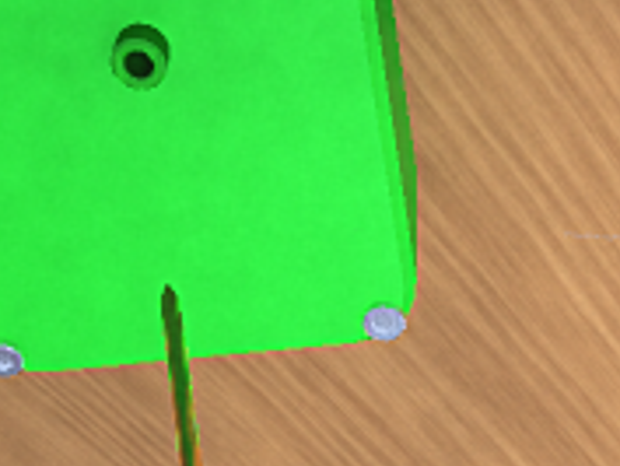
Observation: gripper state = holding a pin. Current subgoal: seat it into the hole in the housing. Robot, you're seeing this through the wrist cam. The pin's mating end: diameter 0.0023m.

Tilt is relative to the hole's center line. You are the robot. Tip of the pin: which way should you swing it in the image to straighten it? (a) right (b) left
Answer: a

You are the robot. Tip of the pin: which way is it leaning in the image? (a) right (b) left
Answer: b

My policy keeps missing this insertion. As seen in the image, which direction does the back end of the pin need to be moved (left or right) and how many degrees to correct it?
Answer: Left, 10.9 degrees

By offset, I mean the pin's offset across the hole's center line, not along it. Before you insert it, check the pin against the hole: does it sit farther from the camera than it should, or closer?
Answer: Farther

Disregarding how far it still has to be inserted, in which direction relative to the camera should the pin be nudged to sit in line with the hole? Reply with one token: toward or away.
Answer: toward

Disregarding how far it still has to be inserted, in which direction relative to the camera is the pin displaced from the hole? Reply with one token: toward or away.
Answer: away

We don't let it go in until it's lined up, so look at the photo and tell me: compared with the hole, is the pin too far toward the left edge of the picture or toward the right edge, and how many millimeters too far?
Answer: Toward the right edge, 10 mm

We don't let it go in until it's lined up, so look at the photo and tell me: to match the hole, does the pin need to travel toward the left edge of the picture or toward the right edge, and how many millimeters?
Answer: Toward the left edge, 10 mm

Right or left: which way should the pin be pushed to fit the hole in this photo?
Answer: It should be pushed to the left.
